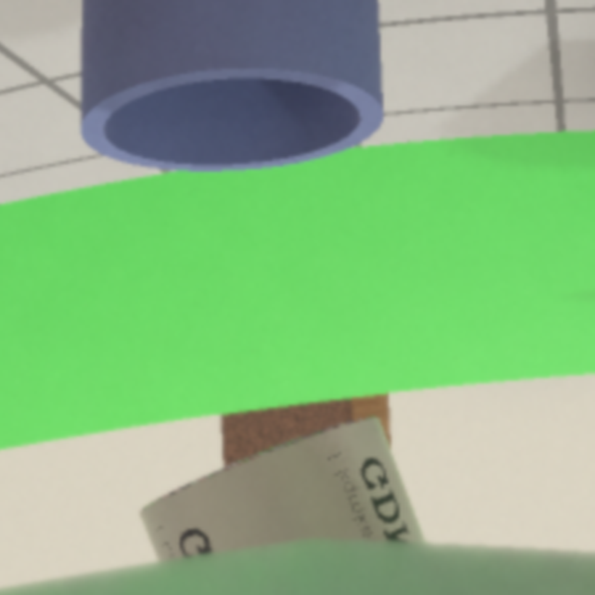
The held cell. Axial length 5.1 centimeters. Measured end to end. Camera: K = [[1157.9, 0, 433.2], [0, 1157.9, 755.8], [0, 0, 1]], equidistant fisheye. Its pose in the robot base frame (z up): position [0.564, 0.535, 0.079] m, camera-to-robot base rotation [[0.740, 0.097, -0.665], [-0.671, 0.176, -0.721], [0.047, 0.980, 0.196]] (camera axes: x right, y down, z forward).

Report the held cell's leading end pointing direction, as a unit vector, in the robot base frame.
[-0.19, 0.25, -0.95]
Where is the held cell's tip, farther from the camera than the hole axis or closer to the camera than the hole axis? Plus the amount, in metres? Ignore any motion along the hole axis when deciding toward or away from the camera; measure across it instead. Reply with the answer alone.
Closer, 0.001 m
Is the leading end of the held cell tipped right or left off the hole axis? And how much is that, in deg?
Left, 18°
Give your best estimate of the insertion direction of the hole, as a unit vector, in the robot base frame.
[0.00, 0.00, -1.00]
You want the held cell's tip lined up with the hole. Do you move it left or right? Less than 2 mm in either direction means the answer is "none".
none
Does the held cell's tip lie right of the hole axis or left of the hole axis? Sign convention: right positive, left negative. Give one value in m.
0.001
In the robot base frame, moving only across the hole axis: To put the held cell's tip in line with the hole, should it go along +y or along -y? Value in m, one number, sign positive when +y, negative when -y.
0.000
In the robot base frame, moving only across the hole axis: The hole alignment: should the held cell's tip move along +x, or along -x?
-x
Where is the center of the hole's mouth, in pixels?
(232, 125)
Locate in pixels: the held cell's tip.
(257, 461)
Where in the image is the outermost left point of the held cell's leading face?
(138, 510)
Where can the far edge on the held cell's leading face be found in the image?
(256, 468)
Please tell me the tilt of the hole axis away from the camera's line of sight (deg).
70°
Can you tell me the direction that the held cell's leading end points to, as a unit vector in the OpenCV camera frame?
[-0.35, -0.91, -0.23]
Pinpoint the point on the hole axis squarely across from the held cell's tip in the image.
(244, 462)
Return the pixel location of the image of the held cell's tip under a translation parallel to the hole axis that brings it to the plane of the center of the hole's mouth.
(244, 122)
